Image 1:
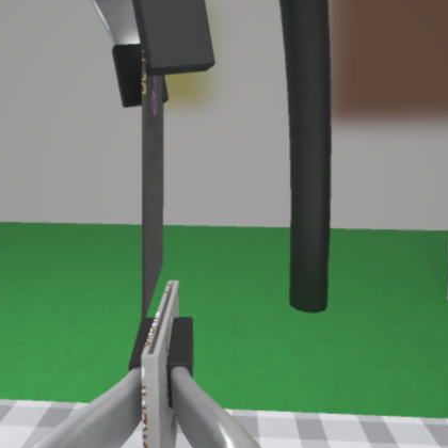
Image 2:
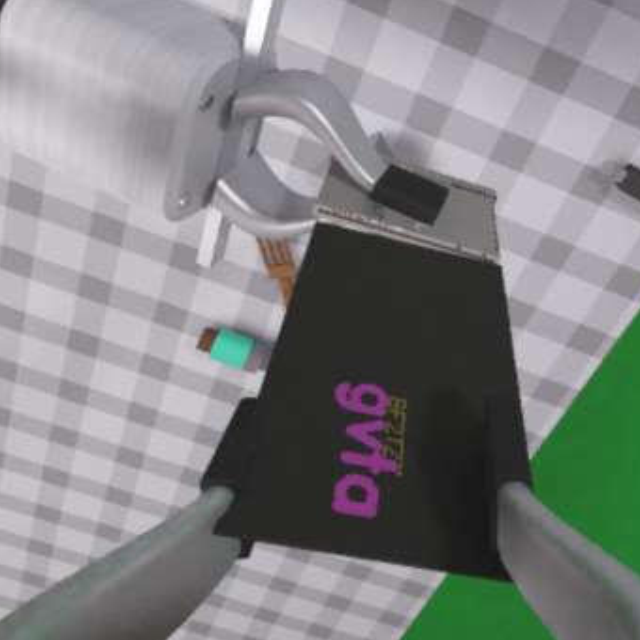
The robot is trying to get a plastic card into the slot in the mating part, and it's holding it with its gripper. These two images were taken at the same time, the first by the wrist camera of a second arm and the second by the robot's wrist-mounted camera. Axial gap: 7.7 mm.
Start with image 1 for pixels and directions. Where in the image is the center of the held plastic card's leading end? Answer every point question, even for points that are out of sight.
(155, 285)

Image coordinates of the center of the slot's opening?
(164, 309)

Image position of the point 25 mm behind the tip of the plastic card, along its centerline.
(155, 206)

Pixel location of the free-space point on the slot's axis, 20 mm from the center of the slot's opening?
(163, 246)

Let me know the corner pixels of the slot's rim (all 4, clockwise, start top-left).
(171, 282), (174, 282), (153, 352), (148, 352)

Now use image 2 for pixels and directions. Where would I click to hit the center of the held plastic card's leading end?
(410, 244)

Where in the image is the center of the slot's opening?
(408, 236)

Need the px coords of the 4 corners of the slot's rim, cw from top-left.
(321, 209), (492, 259), (490, 263), (320, 213)

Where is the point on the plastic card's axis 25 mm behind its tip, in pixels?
(406, 303)

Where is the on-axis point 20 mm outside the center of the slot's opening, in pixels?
(403, 278)

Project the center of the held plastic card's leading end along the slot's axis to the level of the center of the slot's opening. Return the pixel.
(411, 229)

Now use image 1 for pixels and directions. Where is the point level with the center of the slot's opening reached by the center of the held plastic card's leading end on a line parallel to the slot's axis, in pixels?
(155, 309)

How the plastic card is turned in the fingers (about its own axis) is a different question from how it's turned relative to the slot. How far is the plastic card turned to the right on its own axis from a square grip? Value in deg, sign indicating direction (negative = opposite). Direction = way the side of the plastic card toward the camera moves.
-17.7

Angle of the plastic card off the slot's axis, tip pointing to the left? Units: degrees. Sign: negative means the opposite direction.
1.0

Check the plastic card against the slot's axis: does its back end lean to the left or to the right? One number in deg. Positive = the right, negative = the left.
1.0

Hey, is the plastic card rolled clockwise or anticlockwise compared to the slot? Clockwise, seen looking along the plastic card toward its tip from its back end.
anticlockwise

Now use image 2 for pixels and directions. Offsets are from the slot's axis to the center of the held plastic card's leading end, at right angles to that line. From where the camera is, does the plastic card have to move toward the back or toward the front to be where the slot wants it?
back

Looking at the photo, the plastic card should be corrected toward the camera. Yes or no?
No
